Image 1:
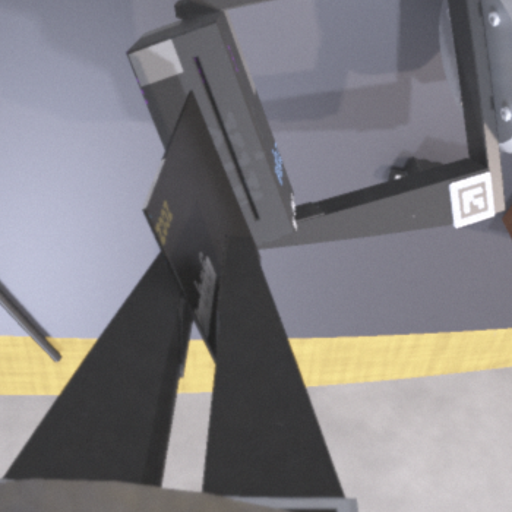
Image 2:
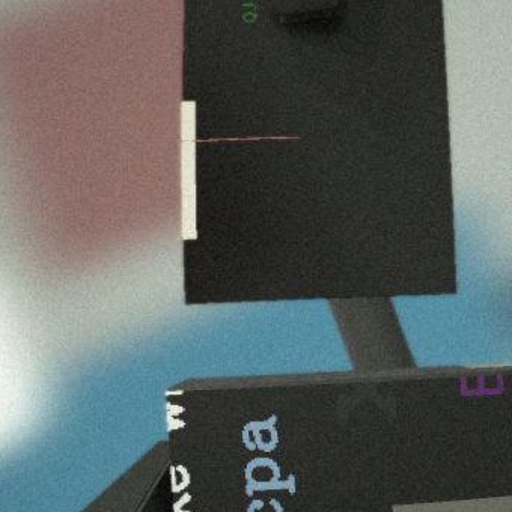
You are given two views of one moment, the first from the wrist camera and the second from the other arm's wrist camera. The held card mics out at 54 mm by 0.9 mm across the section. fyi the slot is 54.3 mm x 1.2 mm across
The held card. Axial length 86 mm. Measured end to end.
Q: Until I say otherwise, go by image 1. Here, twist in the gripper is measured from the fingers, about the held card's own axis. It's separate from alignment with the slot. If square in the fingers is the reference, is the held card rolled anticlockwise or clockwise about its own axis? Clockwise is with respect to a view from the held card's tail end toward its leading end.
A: anticlockwise
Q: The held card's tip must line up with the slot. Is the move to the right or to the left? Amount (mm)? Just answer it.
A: 1.7 mm left
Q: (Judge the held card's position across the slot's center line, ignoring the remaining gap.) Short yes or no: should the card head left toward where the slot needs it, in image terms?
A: Yes
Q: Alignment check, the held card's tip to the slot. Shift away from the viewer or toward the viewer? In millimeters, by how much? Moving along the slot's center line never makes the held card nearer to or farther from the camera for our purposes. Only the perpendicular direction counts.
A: 5.8 mm toward
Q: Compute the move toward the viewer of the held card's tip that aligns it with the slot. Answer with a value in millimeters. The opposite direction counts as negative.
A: 5.8
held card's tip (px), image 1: [226, 176]
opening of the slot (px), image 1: [227, 140]
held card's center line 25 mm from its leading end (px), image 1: [221, 210]
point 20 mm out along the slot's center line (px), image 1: [222, 162]
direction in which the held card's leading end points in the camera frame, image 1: [-0.01, -0.29, 0.96]
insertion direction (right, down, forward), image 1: [0.00, -0.29, 0.96]
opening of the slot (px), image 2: [355, 375]
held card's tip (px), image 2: [322, 299]
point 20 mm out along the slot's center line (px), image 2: [351, 272]
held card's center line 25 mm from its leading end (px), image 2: [317, 173]
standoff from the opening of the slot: 15.2 mm
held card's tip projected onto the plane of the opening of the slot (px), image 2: [325, 376]
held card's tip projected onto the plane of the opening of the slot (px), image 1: [229, 159]
